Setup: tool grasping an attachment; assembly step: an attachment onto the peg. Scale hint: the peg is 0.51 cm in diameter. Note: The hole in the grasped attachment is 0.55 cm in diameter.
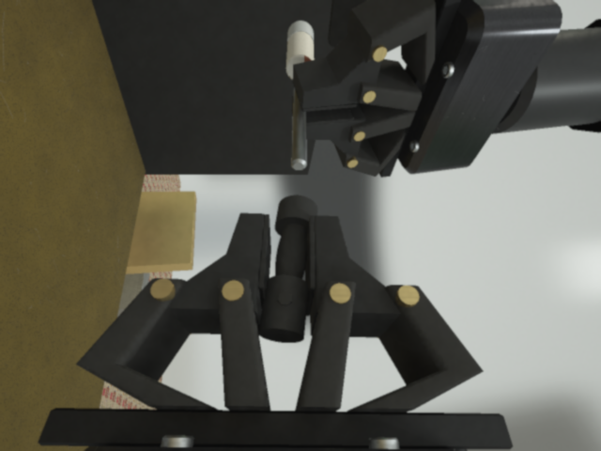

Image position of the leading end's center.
(298, 207)
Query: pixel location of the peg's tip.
(298, 166)
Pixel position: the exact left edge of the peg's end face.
(293, 166)
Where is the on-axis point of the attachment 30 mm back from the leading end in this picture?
(285, 300)
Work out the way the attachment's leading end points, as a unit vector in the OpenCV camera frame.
[0.10, -0.81, 0.58]
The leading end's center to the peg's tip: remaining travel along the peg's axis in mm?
15.1 mm
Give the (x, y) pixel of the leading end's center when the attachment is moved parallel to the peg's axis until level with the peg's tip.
(298, 172)
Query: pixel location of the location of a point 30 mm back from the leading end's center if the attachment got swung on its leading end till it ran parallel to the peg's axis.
(296, 301)
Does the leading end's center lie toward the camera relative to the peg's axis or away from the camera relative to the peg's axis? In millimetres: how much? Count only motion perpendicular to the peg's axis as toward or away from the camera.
Away, 2.6 mm
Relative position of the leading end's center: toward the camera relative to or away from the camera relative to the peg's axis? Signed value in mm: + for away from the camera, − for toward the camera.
2.6
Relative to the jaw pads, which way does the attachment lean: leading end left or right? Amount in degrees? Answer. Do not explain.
Right, 5 degrees
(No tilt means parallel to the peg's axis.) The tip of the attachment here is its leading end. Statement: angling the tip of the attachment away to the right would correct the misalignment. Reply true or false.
false
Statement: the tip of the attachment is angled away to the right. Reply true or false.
true
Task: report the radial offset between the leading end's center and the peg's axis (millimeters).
2.6 mm
